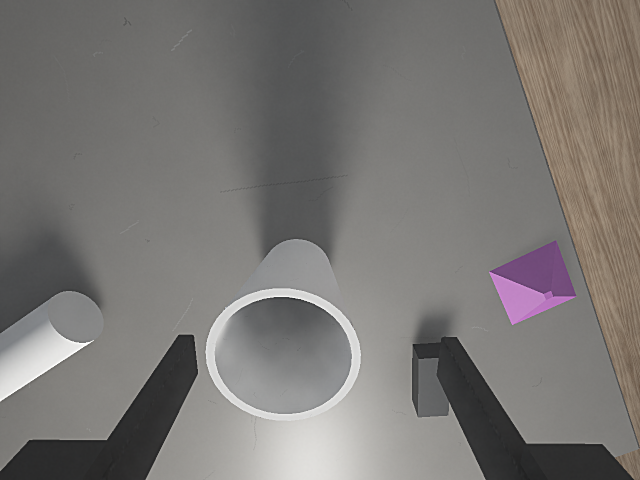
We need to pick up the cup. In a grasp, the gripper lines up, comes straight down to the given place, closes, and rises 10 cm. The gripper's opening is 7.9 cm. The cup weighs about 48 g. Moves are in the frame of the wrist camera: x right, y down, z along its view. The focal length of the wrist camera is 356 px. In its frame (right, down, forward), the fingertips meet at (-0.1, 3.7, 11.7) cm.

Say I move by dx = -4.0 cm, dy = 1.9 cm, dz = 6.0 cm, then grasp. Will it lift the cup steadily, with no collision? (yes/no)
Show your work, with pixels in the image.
Open fingertips: (157, 353) and (316, 354)
Their height above the table: 5.9 cm
Way in: a finger hits the cup at (326, 409).
Answer: no

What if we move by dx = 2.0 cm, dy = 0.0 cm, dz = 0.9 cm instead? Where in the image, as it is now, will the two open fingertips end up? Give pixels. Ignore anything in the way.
(263, 344) and (485, 346)

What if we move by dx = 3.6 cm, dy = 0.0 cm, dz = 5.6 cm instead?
(311, 316) and (474, 317)

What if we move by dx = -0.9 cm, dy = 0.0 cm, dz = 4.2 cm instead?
(210, 322) and (386, 324)

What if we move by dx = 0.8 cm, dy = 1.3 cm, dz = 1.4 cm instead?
(231, 375) and (446, 377)

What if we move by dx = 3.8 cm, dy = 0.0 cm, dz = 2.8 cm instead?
(315, 331) and (509, 332)

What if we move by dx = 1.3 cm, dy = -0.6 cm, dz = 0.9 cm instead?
(241, 327) and (464, 329)

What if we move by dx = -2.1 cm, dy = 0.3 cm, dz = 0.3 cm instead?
(137, 357) and (371, 359)
